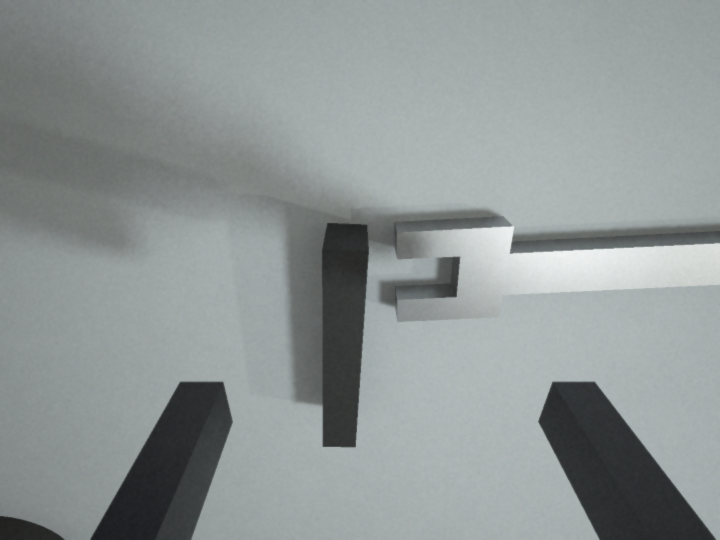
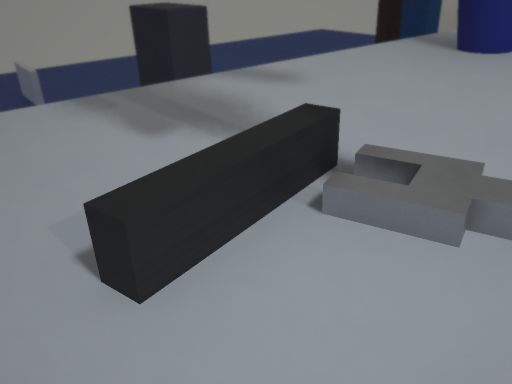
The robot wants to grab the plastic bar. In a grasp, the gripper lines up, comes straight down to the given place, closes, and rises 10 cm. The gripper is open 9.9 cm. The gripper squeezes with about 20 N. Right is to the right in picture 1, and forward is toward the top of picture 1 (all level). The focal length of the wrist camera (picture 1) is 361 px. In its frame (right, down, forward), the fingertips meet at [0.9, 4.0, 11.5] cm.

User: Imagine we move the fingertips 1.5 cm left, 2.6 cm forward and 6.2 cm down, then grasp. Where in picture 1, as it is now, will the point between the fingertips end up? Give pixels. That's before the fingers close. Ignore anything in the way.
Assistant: [344, 242]

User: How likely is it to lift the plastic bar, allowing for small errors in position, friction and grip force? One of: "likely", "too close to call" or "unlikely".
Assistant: likely
